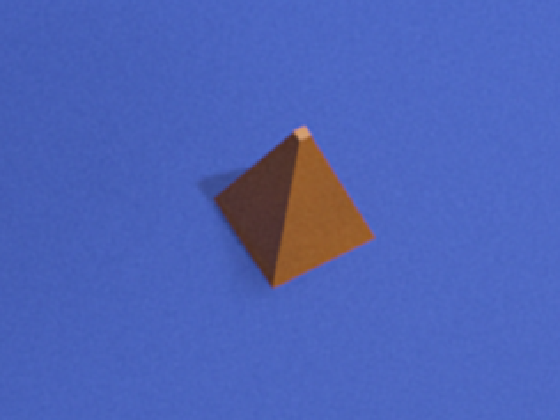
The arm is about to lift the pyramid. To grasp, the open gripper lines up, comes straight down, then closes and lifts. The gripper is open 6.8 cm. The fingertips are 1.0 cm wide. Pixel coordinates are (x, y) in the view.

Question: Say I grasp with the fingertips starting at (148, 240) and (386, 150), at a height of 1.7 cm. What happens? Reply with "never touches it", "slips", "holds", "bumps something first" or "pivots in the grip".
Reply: holds
